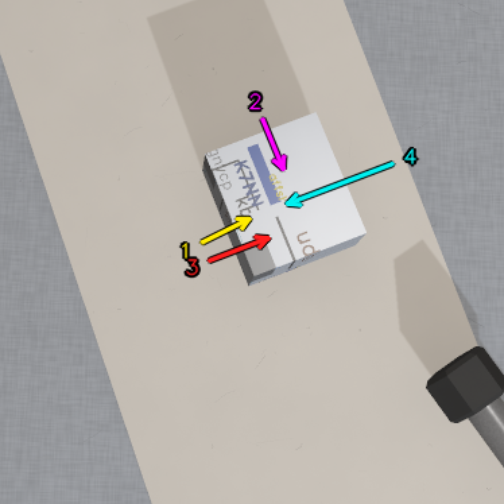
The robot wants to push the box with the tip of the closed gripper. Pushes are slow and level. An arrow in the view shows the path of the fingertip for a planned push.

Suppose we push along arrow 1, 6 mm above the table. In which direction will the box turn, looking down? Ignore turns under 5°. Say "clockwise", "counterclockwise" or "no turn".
no turn

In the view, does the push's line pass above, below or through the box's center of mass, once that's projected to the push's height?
Through it

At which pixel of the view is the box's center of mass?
(281, 200)

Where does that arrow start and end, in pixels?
From (202, 242) to (249, 218)
